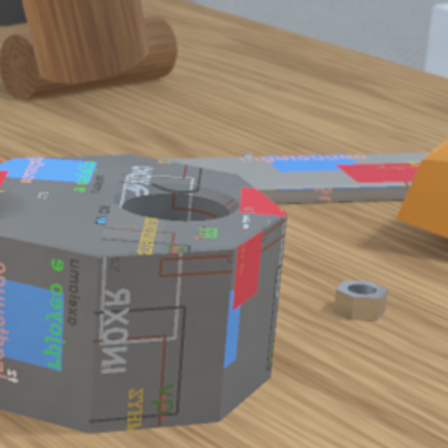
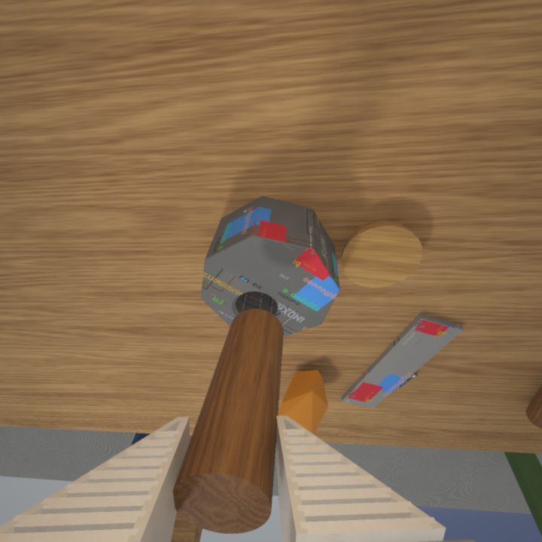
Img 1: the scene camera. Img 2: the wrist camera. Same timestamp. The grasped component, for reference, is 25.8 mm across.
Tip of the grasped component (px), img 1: (94, 59)
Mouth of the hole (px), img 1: (176, 201)
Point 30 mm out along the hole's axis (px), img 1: (184, 76)
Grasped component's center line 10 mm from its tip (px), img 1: (85, 17)
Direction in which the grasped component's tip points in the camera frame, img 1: [0.20, 0.81, 0.55]
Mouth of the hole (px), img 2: (256, 309)
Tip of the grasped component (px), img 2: (256, 332)
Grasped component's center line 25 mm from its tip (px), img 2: (249, 367)
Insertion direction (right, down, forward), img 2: [0.08, -0.65, 0.75]
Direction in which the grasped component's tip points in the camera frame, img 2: [0.07, -0.41, 0.91]
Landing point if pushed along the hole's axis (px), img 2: (264, 283)
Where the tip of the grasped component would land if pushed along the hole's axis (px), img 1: (88, 205)
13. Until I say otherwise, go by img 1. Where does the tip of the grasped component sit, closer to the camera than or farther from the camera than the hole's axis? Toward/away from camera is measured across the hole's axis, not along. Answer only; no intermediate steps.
Closer
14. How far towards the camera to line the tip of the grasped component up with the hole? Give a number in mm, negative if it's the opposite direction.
-6.9
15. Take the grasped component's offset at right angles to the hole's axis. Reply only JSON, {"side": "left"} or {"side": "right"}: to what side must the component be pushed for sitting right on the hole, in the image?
{"side": "right"}
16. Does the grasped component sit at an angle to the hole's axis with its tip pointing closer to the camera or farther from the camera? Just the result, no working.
Farther
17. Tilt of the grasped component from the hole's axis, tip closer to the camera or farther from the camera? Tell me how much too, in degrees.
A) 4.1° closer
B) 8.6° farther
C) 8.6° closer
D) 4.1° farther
B
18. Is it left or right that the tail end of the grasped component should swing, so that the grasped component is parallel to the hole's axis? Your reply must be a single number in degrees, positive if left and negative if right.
-14.0
